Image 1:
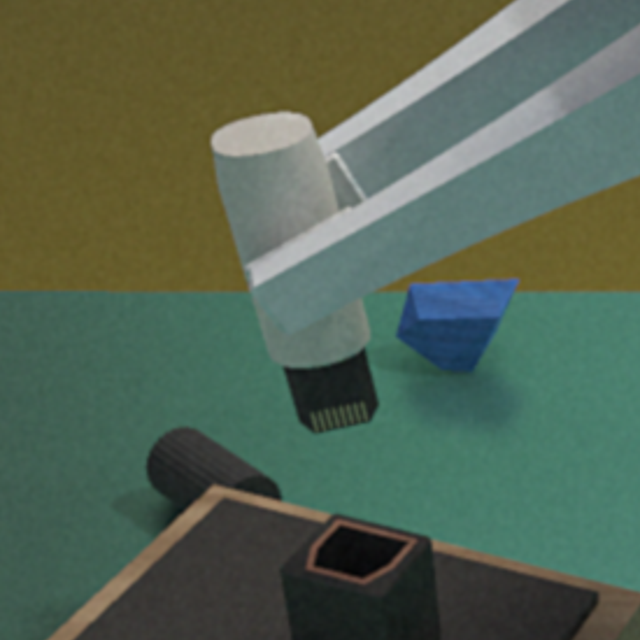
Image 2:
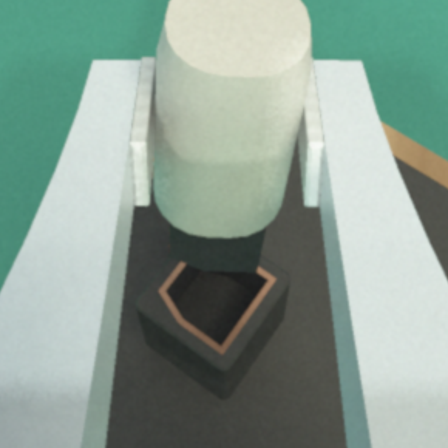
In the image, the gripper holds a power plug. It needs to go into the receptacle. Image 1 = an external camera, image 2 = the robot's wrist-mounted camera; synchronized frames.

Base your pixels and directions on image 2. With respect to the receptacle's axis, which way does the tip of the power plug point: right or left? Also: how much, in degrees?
Left, 4°

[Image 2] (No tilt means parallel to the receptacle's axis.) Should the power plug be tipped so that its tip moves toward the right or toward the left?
Its tip should move toward the right.

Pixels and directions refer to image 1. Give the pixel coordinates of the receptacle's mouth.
(356, 552)

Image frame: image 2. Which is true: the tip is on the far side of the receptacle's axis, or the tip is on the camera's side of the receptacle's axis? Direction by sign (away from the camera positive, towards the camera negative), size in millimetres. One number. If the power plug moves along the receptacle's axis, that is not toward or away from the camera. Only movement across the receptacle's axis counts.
-0.2

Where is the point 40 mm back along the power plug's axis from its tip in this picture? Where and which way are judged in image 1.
(274, 181)

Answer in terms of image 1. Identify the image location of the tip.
(339, 411)

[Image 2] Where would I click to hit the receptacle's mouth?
(213, 290)

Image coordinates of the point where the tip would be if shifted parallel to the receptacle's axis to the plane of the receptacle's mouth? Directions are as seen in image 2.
(214, 291)

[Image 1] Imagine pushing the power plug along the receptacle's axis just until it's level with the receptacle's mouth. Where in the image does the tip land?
(357, 552)

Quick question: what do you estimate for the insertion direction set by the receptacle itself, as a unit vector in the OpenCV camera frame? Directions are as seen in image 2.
[0.01, 0.52, 0.85]

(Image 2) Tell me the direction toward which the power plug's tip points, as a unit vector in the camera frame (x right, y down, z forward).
[-0.06, 0.62, 0.78]

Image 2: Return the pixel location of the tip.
(212, 230)

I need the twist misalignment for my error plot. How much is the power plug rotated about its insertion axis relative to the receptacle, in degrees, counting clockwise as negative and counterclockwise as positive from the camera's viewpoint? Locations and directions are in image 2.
35°

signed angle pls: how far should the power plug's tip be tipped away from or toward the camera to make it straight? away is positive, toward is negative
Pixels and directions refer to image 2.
+7°

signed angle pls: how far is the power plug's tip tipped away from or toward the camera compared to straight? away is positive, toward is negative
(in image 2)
-7°

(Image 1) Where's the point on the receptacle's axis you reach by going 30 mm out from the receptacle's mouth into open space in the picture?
(337, 406)

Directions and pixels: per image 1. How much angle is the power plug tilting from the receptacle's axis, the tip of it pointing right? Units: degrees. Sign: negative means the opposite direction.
7

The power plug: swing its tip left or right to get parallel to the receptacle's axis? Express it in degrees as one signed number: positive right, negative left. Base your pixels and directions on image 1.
-7

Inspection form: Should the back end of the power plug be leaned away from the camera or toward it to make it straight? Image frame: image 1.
The back end should be leaned 4° toward the camera.

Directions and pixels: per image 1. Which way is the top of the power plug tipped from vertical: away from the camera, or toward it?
away
